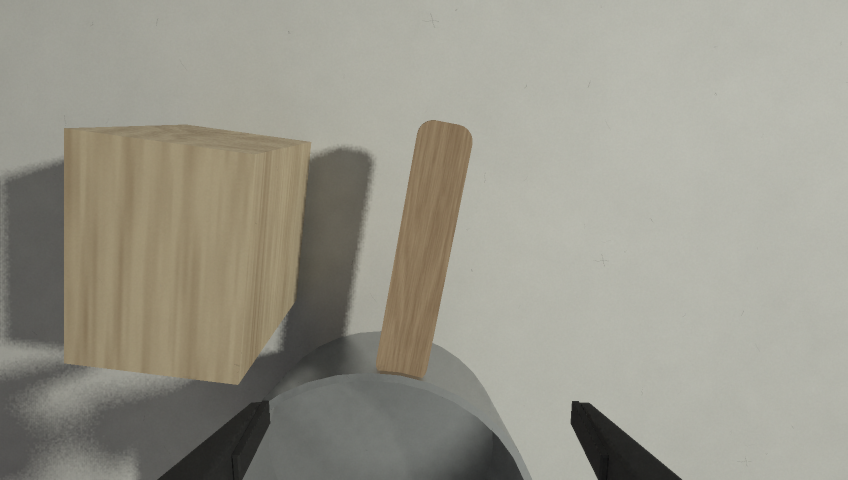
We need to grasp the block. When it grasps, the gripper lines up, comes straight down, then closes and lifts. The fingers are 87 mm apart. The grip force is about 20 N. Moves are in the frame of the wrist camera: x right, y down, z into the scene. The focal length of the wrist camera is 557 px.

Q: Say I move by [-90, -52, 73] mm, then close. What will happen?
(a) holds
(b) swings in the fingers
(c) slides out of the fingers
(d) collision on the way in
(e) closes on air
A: a

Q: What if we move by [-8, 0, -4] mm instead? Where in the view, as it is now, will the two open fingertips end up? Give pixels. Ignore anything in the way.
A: [238, 415] and [546, 416]

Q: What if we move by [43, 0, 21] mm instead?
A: [418, 392] and [684, 392]
